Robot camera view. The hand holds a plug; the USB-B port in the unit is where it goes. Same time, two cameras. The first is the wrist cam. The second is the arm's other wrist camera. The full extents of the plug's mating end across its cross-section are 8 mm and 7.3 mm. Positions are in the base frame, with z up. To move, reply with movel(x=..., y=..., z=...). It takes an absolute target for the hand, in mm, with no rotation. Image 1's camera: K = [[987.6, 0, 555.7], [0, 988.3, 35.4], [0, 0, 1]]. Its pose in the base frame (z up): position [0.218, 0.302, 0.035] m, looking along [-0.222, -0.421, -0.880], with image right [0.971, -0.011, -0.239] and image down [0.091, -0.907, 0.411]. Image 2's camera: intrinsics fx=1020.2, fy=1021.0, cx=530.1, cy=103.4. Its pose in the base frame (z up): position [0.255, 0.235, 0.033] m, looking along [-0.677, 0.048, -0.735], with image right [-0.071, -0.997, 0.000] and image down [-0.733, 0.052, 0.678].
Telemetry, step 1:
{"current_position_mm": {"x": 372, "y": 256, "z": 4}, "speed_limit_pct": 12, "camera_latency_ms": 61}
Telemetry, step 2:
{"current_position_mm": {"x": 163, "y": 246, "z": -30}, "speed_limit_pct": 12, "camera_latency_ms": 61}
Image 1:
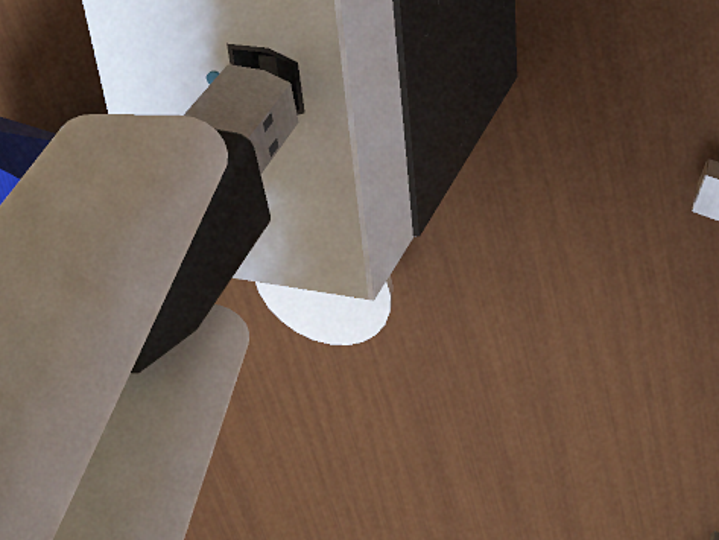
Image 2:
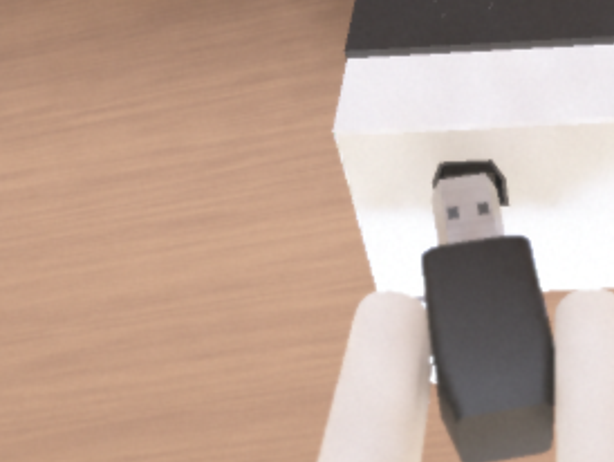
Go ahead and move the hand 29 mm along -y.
movel(x=163, y=217, z=-30)
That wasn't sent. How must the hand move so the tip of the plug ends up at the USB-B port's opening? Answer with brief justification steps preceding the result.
Now at {"x": 163, "y": 246, "z": -30}
Move by {"x": -2, "y": 0, "z": -3}
x: 163 - 2 = 161
y: 246 + 0 = 246
z: -30 - 3 = -33
Answer: movel(x=161, y=246, z=-33)
